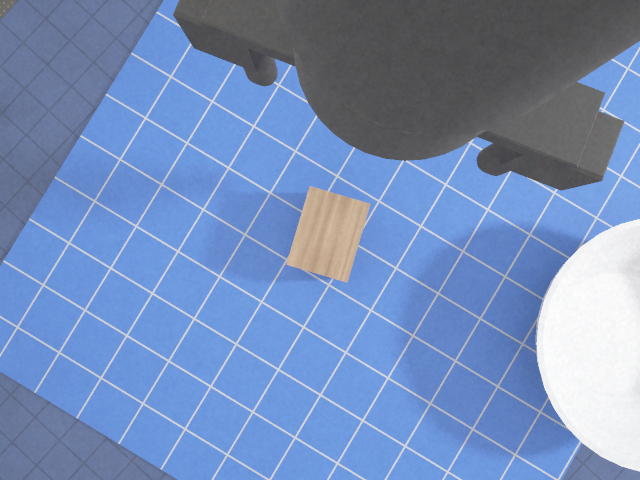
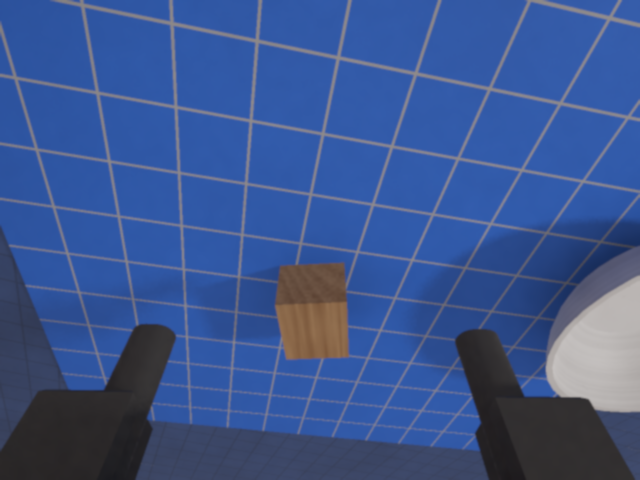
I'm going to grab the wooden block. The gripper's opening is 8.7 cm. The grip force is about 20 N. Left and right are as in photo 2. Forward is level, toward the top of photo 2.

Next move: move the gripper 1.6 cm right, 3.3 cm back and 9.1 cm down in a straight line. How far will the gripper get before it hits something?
About 7.3 cm
